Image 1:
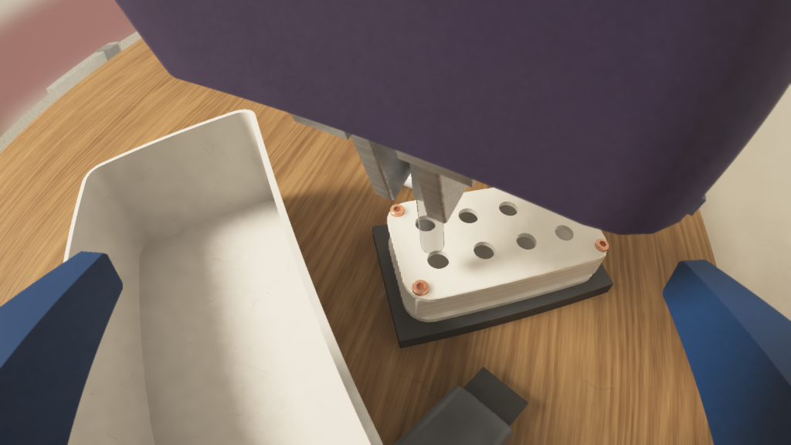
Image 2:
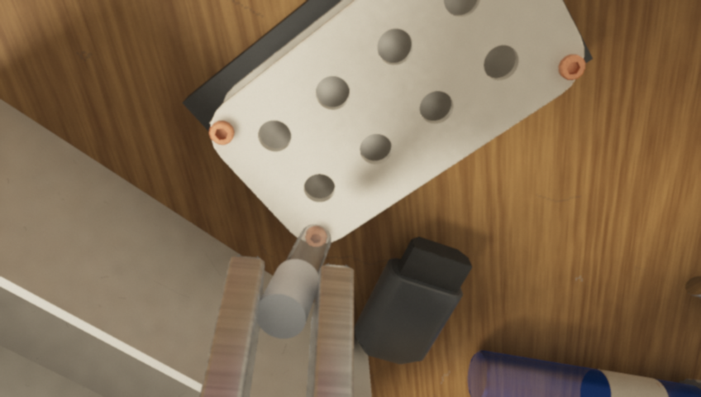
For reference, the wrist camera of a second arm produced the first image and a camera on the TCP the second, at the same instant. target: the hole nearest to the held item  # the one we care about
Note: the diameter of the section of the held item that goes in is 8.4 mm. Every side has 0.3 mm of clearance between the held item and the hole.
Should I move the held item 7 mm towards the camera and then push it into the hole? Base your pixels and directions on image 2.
Not yet. Tilt the held item's rear end 9 degrees right and 7 degrees away from the camera, pivoting on its leading end. Then make that move, and push it straight in.
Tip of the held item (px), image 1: (432, 246)
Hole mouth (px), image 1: (438, 259)
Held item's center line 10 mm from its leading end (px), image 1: (431, 224)
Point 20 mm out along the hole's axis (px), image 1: (442, 226)
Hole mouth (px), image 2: (319, 188)
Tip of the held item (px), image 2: (316, 237)
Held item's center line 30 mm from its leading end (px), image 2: (289, 295)
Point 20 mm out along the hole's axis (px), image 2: (318, 223)
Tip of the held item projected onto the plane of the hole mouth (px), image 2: (317, 209)
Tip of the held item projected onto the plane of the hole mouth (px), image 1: (430, 271)

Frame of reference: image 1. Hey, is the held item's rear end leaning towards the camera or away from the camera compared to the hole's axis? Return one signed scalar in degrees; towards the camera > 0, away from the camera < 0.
-10

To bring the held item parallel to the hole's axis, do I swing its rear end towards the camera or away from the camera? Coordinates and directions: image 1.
Towards

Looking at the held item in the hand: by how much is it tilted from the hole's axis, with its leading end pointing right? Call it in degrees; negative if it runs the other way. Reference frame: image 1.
+7

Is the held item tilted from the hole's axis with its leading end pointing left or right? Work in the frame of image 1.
Right

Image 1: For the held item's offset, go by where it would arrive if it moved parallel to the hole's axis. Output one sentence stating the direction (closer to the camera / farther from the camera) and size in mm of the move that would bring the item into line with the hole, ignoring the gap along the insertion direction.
Move it 6 mm farther from the camera.
